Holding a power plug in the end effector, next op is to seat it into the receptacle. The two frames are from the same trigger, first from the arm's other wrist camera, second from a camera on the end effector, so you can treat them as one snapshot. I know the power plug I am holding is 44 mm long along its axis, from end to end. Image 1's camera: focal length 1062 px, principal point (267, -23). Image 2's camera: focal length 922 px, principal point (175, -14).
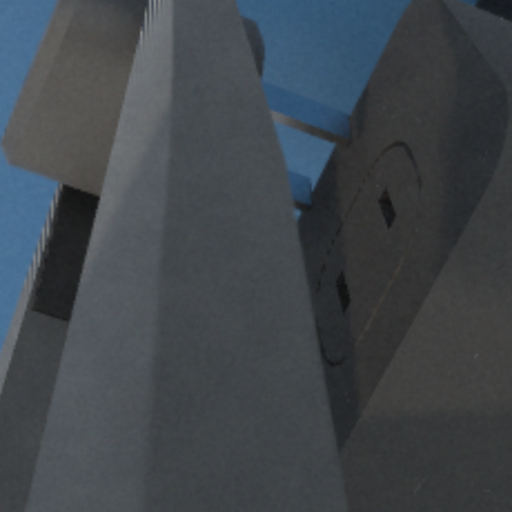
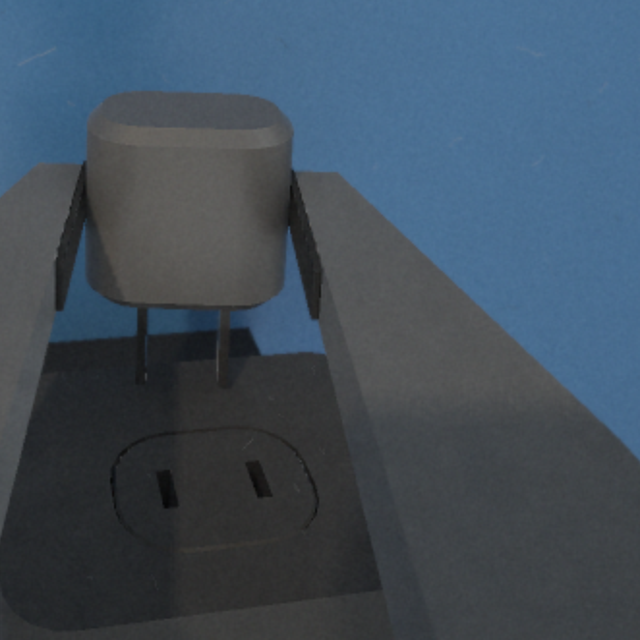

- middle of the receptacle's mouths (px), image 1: (364, 250)
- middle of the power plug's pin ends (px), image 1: (329, 164)
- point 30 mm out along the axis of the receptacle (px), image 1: (139, 169)
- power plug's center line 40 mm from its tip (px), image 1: (66, 66)
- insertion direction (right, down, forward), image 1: [0.91, 0.37, 0.19]
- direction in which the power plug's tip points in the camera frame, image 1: [0.91, 0.37, 0.19]
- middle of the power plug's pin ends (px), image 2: (181, 375)
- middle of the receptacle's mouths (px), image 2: (213, 483)
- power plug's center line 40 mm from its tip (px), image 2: (189, 136)
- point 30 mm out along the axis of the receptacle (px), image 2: (222, 281)
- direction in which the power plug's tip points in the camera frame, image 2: [-0.03, 0.98, 0.20]
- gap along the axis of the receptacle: 1 mm
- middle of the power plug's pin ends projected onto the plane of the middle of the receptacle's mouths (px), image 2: (181, 383)
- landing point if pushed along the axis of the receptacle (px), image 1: (338, 167)

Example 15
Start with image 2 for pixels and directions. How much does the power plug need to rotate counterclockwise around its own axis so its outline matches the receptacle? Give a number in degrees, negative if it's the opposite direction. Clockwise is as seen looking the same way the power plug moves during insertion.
+11

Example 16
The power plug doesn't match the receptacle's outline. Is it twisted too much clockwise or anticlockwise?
clockwise

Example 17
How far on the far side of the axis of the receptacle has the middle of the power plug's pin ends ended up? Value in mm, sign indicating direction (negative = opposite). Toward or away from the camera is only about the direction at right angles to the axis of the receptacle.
+22

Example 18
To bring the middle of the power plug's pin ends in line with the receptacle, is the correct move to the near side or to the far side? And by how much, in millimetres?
near side, 22 mm

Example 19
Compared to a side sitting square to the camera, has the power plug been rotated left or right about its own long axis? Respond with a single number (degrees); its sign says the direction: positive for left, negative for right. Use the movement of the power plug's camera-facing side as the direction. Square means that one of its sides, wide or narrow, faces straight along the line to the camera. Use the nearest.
-1
